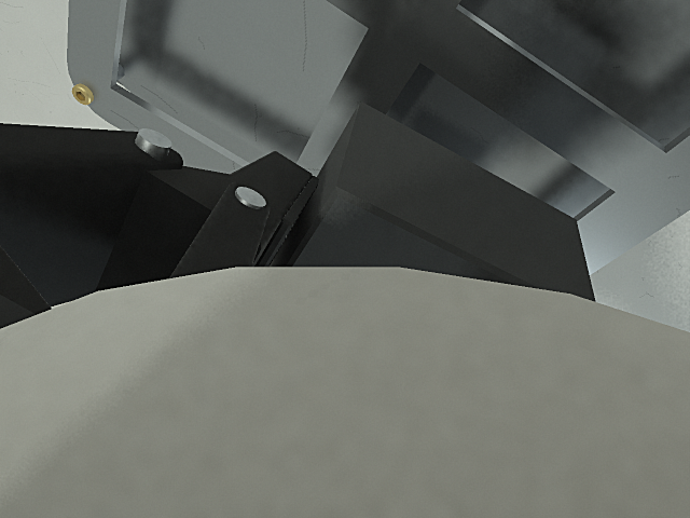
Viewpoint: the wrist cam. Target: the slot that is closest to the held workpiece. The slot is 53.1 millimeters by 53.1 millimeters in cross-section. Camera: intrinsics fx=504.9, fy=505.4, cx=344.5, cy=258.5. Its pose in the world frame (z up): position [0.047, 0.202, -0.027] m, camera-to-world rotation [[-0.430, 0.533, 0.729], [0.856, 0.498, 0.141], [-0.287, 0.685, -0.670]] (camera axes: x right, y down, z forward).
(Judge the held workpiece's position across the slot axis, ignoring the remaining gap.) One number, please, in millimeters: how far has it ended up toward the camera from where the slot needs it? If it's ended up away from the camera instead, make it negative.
+2 mm
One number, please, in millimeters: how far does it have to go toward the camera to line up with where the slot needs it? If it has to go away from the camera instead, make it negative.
-2 mm
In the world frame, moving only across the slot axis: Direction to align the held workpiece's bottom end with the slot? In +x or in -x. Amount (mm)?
1 mm -x
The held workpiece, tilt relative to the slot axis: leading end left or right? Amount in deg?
7° left
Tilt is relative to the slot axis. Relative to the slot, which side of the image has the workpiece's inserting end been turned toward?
Left
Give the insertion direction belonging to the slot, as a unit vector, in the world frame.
[0.00, 0.00, -1.00]
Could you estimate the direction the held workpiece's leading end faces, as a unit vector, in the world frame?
[0.06, -0.11, -0.99]
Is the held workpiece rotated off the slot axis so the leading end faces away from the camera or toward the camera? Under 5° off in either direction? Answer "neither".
neither
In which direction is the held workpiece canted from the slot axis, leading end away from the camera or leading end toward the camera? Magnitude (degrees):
1° away
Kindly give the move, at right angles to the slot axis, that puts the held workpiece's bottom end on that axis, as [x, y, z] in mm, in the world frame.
[-1.0, 8.1, 0.0]
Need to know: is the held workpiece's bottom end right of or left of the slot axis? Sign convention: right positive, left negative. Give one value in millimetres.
-8
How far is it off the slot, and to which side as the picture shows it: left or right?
8 mm to the left
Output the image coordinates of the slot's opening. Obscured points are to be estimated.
(450, 203)
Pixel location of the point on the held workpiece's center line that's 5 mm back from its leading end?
(405, 253)
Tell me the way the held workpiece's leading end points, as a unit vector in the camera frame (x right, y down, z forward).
[0.16, -0.70, 0.69]
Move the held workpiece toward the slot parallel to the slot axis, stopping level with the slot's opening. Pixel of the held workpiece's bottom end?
(422, 189)
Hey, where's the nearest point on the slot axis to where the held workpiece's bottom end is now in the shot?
(438, 254)
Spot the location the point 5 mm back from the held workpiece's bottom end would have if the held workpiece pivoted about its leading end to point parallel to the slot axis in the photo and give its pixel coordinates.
(402, 253)
